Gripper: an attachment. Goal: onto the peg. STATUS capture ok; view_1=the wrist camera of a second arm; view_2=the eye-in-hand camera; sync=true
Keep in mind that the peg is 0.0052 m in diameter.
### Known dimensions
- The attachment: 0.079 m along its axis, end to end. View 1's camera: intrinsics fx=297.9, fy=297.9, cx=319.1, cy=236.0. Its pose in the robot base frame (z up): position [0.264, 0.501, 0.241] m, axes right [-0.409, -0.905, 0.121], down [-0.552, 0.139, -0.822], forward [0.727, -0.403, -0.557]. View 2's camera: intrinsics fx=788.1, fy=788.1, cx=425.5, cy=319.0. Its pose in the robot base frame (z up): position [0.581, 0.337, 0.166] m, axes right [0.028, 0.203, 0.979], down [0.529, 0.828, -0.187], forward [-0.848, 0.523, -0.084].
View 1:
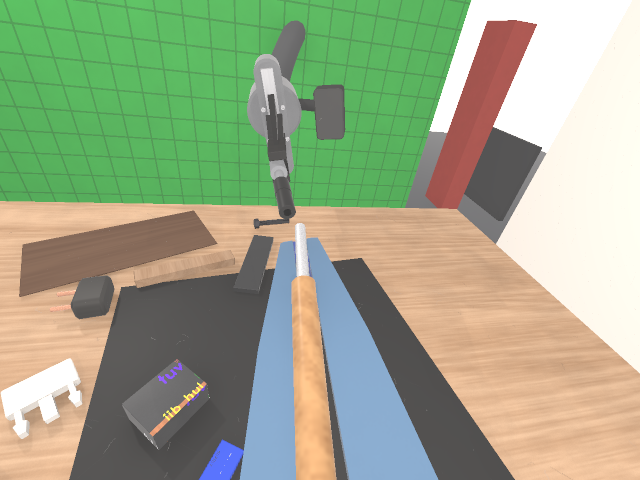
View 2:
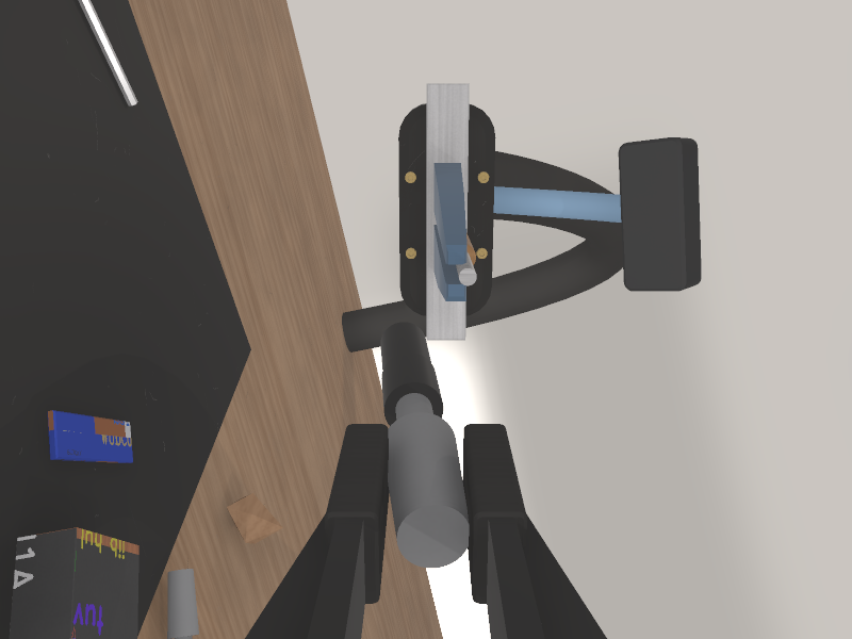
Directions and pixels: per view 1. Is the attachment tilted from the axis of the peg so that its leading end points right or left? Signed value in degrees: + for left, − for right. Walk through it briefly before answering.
Leading end at (287, 212)
50 mm back along its center line: (279, 174)
If it were straight, that would be at (287, 178)
The difference has a component of 7.9 px left
At about 1.29 px/mm, that's 7.9 / 1.29 = 6.1 mm
Its rear end leans asin(6.1 / 50) = 7° that way, so its leading end points right
Final answer: -7
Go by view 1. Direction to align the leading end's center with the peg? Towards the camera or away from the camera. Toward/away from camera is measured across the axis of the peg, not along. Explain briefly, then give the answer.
Leading end at (287, 212), peg at (300, 227)
Gap along the axis ≈ 43.3 mm
Pushed straight on, it lands at (287, 256)
Its miss has a component of 28.3 px away from the camera
Scale that way ≈ 1.52 px/mm
Offset = 28.3 / 1.52 = 18.6 mm
Final answer: Towards
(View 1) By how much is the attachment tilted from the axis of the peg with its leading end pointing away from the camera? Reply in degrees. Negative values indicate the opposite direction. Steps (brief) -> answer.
Leading end at (287, 212)
50 mm back along its center line: (279, 174)
If it were straight, that would be at (287, 178)
The difference has a component of 4.2 px towards the camera
At about 1.18 px/mm, that's 4.2 / 1.18 = 3.6 mm
Its rear end leans asin(3.6 / 50) = 4° that way, so its leading end points away from the camera
Final answer: 4
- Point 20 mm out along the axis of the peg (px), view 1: (298, 206)
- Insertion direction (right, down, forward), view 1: [0.09, 0.60, -0.79]
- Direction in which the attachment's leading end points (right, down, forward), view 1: [0.21, 0.65, -0.73]
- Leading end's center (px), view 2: (403, 343)
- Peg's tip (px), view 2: (467, 277)
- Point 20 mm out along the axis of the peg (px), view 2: (471, 289)
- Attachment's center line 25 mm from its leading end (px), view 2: (410, 385)
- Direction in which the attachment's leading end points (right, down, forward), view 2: [-0.08, -0.33, 0.94]
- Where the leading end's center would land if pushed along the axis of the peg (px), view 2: (407, 306)
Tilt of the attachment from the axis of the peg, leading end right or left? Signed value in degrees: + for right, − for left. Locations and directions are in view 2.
-5
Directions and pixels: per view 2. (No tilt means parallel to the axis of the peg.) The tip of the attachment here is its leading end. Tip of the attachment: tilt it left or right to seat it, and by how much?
Right by 5°
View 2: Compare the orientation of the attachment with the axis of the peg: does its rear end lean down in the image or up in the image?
Down
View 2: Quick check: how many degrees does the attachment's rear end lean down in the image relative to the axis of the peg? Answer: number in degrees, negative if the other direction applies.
7
